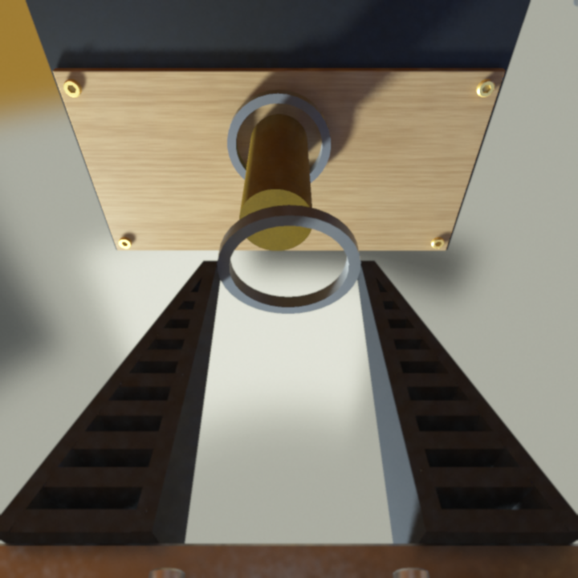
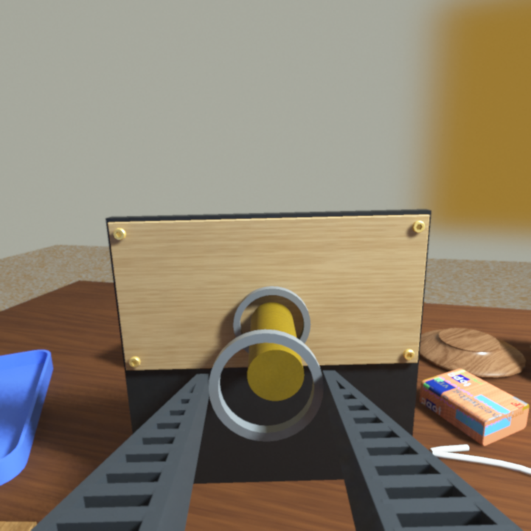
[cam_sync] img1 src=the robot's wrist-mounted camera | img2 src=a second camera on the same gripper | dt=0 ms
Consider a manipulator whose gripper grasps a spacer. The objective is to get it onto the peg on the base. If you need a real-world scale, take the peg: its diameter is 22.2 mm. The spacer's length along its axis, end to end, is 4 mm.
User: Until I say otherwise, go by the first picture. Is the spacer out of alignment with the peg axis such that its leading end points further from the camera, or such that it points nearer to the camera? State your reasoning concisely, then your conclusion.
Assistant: Leading end at (288, 259)
10 mm back along its center line: (289, 286)
If it were straight, that would be at (288, 283)
The difference has a component of 2.7 px further from the camera
At about 2.7 px/mm, that's 2.7 / 2.7 = 1.0 mm
Its rear end leans asin(1.0 / 10) = 6° that way, so its leading end points nearer to the camera
Answer: nearer
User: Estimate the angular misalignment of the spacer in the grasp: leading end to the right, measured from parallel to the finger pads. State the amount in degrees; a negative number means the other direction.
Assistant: -1
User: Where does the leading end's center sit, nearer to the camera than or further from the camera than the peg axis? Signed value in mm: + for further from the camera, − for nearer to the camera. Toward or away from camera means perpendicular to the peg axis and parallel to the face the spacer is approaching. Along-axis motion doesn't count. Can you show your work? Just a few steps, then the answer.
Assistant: The first picture: leading end at (288, 259), peg at (276, 222)
The second picture: leading end at (266, 382), peg at (275, 375)
Let g be the gap along the axis, d the offset away from the first picture's camera, and s the offset to the right in the first picture
s ≈ 3.9 mm
In the first picture it looks 10.5 mm out along the axis: 0.57 g + 0.82 d - 0.02 s = 10.5
In the second picture it looks 2.2 mm out along the axis: 0.51 g - 0.86 d - 0.06 s = 2.2
Solving: g = 12.2 mm, d = 4.4 mm
Answer: 4.4
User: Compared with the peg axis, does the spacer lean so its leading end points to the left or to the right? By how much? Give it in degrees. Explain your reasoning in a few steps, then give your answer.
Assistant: Leading end at (288, 259)
10 mm back along its center line: (289, 286)
If it were straight, that would be at (288, 283)
The difference has a component of 0.5 px to the right
At about 3.71 px/mm, that's 0.5 / 3.71 = 0.1 mm
Its rear end leans asin(0.1 / 10) = 1° that way, so its leading end points to the left
Answer: 1° left
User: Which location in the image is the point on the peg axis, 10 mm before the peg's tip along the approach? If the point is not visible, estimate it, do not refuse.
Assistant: (275, 242)
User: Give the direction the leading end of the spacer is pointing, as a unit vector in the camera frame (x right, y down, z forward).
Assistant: [-0.01, -0.76, 0.65]
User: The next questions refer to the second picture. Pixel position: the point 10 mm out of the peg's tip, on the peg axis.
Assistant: (276, 390)
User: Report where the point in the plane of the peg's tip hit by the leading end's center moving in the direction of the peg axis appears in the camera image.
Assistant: (265, 365)
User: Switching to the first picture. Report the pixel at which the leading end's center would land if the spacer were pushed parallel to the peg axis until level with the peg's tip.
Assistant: (288, 234)
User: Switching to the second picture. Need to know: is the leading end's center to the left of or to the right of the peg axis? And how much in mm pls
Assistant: 3.7 mm left
